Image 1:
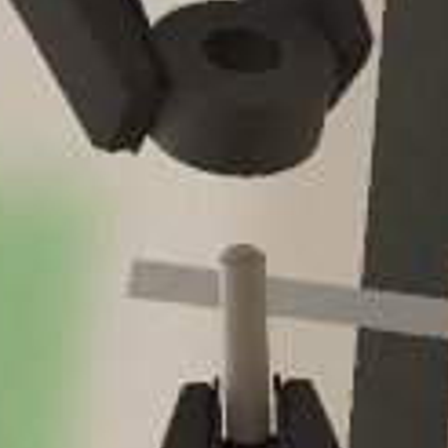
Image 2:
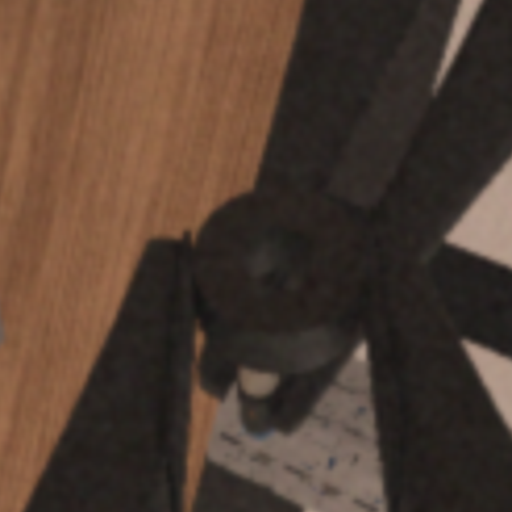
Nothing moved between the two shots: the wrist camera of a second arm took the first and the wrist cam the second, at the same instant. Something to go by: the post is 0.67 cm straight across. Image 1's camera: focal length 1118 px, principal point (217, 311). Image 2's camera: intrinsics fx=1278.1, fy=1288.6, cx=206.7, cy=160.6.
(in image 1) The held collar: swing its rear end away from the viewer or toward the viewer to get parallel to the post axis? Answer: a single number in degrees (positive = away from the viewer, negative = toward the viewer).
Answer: 20
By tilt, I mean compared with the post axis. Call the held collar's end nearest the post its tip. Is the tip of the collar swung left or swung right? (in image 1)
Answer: It's swung left.
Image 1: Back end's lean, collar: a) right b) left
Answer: a
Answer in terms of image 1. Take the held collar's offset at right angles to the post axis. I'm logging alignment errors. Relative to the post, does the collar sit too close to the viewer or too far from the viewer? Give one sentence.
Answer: It sits too close to the viewer.
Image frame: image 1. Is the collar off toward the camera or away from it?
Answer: toward
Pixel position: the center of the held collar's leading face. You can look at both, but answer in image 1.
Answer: (231, 121)
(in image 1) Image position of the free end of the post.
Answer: (241, 249)
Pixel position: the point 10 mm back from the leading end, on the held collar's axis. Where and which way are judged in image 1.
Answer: (241, 54)
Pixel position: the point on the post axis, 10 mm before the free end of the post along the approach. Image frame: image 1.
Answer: (239, 181)
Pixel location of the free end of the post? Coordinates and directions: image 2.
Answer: (258, 350)
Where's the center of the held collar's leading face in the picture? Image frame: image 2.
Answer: (277, 301)
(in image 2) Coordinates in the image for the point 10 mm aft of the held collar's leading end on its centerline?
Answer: (279, 259)
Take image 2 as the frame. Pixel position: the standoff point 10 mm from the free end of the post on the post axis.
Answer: (258, 339)
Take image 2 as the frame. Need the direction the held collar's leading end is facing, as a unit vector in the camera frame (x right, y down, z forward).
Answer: [0.02, 0.63, 0.78]
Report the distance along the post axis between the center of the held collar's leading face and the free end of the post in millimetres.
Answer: 20 mm
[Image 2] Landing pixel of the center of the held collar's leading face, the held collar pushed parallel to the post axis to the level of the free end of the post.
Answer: (275, 326)
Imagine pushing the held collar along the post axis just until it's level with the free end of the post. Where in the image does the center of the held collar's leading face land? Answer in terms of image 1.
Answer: (237, 262)
